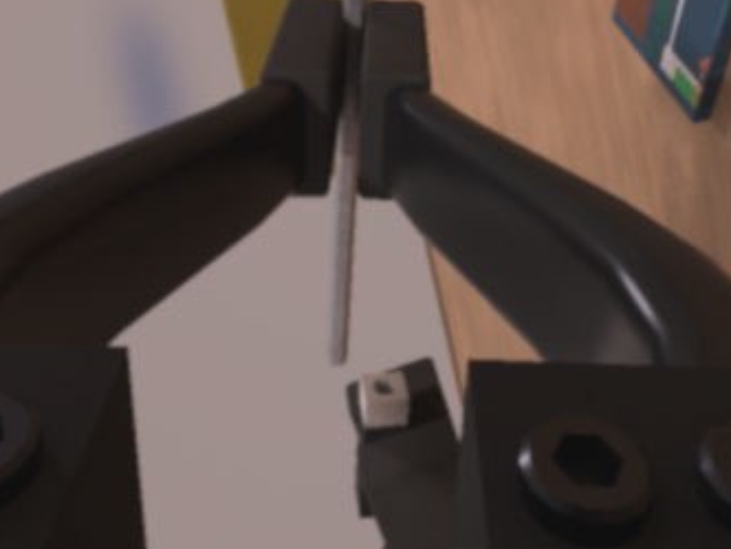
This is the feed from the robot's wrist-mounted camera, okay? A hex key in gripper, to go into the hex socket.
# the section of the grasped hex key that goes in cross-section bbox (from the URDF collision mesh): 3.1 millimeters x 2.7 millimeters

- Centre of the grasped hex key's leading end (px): (336, 360)
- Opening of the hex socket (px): (384, 386)
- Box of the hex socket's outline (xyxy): [372, 378, 396, 395]
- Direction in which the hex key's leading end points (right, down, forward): [-0.07, 0.94, 0.35]
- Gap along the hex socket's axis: 6.1 mm
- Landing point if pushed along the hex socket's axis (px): (335, 393)
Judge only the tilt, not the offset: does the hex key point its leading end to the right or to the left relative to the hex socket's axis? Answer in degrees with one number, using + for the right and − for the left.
-1
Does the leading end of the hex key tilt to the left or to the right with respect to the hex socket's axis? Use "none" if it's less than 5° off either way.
none
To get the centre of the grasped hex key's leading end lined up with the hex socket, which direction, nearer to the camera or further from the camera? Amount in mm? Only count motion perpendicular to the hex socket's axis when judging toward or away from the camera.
Further, 1.9 mm
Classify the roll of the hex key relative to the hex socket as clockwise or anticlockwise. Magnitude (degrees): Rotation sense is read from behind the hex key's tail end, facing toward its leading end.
Unclear from this view: probably between 15° clockwise and 20° anticlockwise. I'd look again from closer, or from another side.
